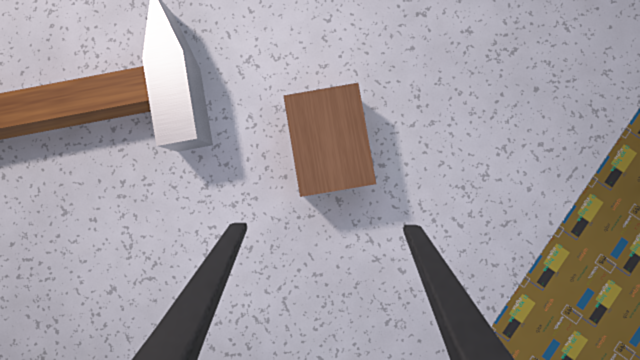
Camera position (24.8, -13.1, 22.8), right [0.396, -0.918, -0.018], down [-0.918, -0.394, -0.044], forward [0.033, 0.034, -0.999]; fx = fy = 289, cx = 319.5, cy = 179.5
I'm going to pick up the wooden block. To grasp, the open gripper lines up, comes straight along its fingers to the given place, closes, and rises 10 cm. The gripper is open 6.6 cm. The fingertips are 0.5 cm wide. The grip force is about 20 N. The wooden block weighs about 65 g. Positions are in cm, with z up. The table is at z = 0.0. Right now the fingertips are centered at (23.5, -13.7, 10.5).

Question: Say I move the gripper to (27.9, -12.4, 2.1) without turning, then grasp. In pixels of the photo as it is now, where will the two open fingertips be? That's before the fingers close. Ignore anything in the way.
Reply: (286, 149) and (378, 149)

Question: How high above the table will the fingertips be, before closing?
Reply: 2.1 cm

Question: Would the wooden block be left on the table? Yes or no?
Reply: No

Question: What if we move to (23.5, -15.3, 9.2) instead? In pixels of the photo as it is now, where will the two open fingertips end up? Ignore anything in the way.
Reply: (286, 236) and (428, 238)

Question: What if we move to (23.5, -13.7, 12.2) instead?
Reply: (234, 231) and (415, 233)

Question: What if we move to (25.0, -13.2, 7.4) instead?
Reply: (266, 189) and (390, 190)

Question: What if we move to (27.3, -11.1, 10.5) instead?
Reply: (227, 121) and (380, 122)

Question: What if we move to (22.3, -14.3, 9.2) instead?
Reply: (257, 250) and (398, 252)

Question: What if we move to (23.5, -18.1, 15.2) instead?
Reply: (352, 315) and (614, 320)
